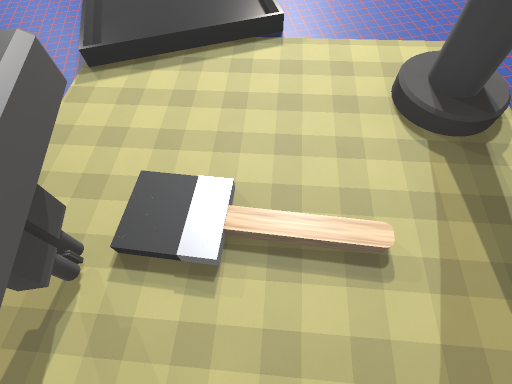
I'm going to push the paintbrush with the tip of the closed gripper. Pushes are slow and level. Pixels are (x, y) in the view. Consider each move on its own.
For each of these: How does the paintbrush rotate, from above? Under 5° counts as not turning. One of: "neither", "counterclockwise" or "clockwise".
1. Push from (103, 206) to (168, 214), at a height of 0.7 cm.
neither
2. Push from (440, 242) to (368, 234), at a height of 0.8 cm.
neither
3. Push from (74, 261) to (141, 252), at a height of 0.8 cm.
neither
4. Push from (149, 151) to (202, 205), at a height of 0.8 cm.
counterclockwise
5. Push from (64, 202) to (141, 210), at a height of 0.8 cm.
neither
